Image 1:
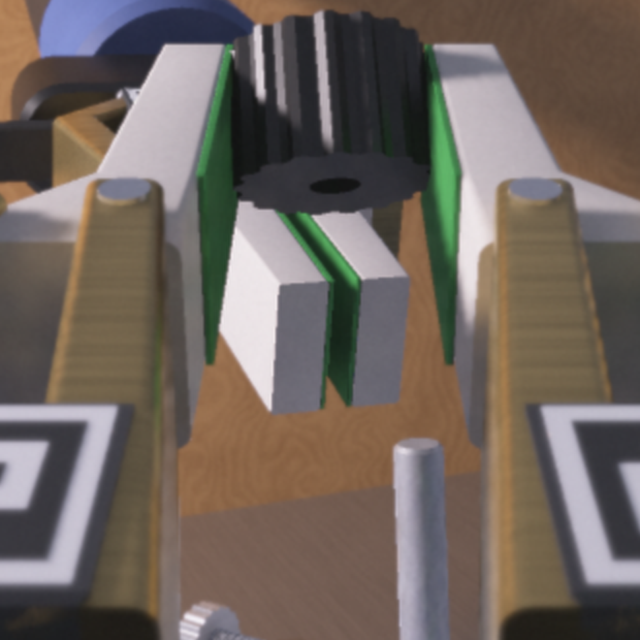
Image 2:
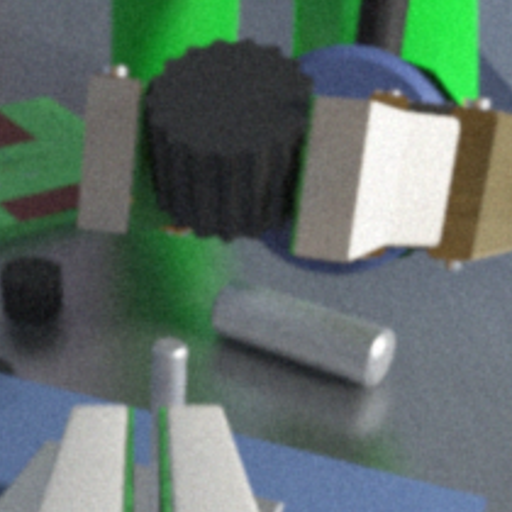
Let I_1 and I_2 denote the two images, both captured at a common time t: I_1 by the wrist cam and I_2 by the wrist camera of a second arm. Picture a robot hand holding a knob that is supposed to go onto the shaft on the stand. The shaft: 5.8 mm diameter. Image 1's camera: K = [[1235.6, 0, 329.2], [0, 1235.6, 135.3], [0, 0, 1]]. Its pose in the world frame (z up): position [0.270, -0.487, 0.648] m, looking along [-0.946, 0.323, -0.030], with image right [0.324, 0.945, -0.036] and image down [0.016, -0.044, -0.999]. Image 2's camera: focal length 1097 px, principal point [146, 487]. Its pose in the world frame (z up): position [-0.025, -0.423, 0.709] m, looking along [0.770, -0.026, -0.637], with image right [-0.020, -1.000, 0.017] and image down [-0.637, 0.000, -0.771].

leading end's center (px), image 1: [335, 185]
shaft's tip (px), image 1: [418, 443]
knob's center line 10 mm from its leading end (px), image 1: [329, 106]
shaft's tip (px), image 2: [169, 345]
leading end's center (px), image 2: [230, 183]
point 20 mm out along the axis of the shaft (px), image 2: [173, 239]
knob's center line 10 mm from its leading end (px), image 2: [230, 133]
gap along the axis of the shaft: 30.8 mm
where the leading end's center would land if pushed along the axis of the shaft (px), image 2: [218, 354]
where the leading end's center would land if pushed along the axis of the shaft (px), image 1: [344, 446]
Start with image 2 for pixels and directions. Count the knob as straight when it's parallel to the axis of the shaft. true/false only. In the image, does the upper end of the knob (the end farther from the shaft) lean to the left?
true
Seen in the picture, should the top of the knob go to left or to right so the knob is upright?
right
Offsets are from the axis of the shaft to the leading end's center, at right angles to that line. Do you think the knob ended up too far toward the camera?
Yes
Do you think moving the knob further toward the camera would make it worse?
Yes
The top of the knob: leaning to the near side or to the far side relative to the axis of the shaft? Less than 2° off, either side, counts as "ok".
near side
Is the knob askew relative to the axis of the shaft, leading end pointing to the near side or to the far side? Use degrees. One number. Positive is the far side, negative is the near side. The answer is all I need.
21.5
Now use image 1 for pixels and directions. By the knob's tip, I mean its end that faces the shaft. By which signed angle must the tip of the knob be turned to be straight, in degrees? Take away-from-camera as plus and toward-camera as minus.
+21.6°
